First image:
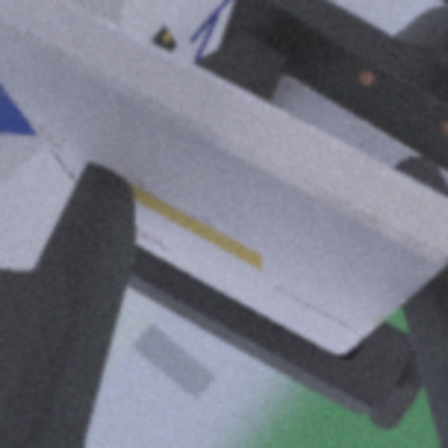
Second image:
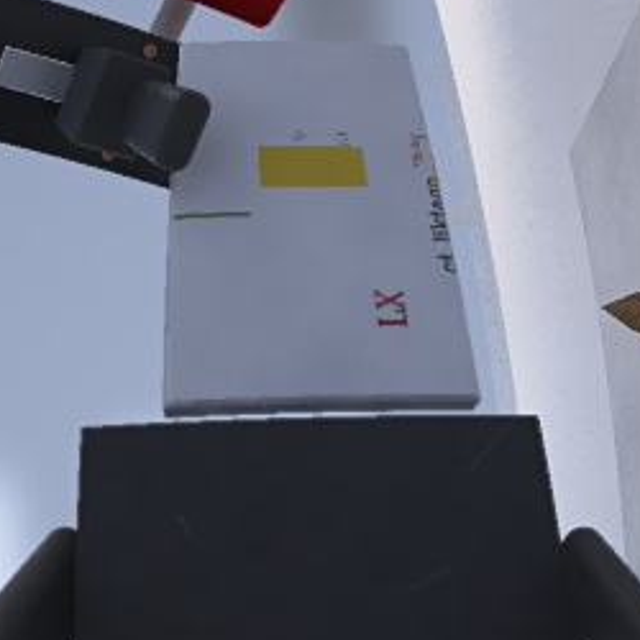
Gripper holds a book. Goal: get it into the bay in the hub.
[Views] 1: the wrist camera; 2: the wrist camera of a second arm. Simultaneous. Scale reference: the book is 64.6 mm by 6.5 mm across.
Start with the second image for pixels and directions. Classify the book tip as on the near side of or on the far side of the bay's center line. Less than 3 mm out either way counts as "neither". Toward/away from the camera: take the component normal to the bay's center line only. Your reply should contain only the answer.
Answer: neither
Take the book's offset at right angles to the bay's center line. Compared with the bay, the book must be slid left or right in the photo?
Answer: Left
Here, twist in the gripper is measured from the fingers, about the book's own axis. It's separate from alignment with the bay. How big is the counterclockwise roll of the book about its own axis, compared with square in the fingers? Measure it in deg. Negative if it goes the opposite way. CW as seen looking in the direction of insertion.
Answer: -29
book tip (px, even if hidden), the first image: (225, 278)
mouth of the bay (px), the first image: (239, 283)
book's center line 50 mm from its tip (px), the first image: (214, 232)
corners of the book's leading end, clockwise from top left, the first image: (115, 205), (350, 334), (340, 352), (105, 222)
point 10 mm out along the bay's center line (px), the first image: (238, 277)
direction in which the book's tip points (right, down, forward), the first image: [0.00, 0.25, 0.97]
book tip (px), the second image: (325, 407)
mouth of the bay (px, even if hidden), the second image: (315, 436)
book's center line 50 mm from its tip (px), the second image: (310, 220)
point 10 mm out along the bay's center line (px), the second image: (312, 392)
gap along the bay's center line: 7 mm
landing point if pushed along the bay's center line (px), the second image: (328, 438)
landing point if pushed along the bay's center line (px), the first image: (227, 282)
